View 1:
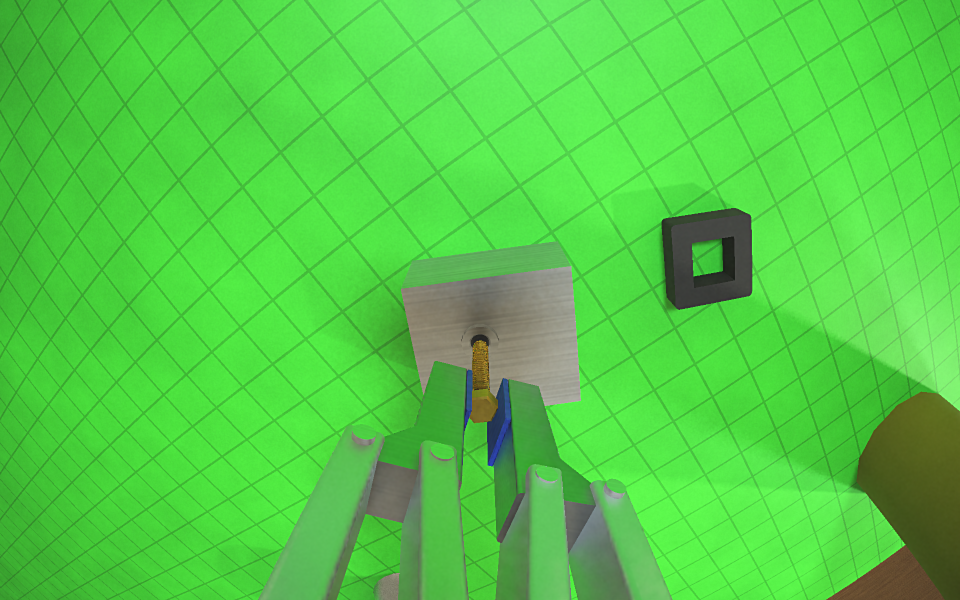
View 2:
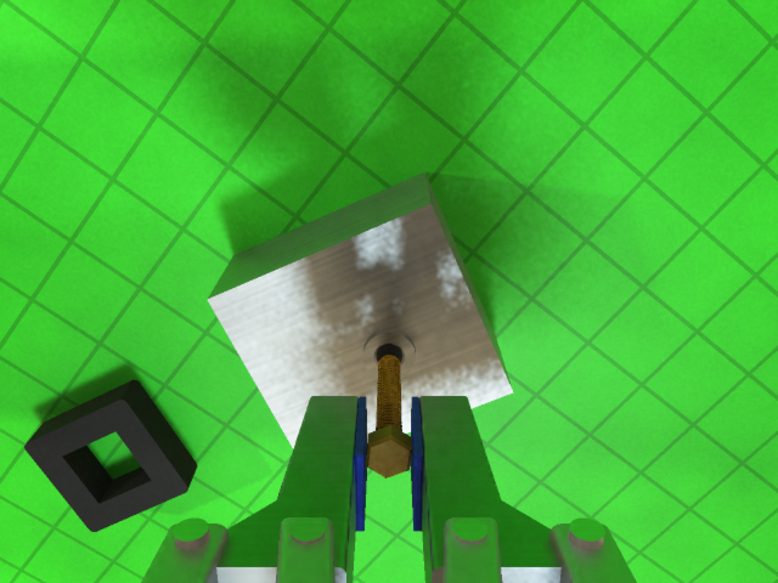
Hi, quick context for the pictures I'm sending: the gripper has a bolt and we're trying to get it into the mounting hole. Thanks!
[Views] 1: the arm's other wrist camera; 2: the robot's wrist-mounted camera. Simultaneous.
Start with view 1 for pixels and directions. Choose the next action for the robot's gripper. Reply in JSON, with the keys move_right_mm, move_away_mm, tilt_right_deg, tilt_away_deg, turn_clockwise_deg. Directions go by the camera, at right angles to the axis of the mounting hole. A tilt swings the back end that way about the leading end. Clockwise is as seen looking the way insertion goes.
{"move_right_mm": -0.1, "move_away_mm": 0.3, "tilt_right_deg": 0, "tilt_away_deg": 0, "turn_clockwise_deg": 0}
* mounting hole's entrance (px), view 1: [480, 343]
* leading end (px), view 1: [480, 347]
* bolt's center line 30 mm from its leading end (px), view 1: [480, 398]
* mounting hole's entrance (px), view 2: [389, 356]
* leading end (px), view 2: [389, 364]
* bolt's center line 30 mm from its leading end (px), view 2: [388, 439]
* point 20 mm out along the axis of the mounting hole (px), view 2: [389, 401]
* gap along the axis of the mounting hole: 3.2 mm
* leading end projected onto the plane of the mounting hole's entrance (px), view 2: [389, 358]
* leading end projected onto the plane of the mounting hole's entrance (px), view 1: [480, 342]
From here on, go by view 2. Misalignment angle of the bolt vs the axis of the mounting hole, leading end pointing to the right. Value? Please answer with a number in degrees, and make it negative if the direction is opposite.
0
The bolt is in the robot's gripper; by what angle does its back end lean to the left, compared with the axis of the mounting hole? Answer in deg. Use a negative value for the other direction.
0
